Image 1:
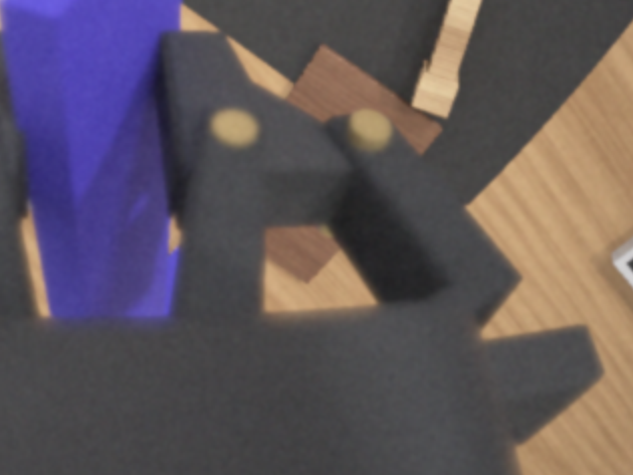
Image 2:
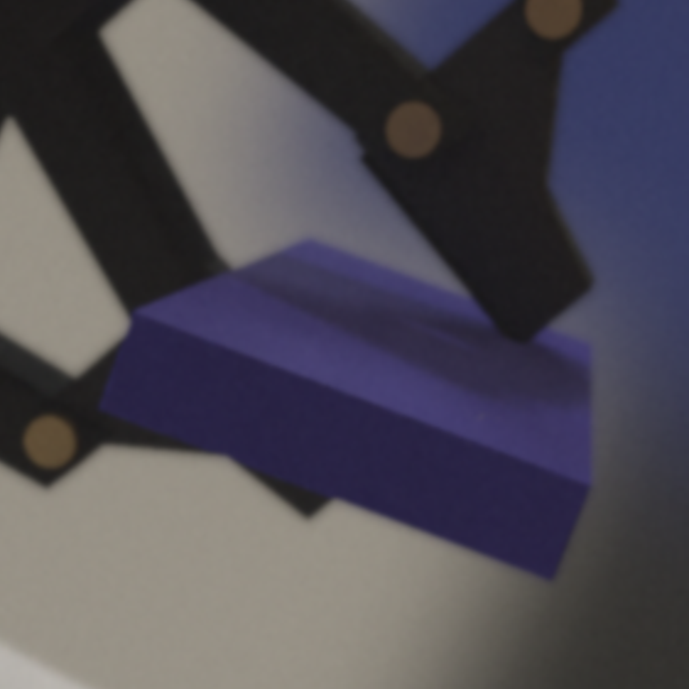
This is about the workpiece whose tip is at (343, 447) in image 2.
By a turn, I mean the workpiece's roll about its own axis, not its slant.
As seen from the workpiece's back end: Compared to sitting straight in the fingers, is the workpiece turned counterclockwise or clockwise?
Clockwise
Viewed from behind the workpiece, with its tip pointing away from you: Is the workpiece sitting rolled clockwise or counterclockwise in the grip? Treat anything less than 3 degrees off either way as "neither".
Clockwise
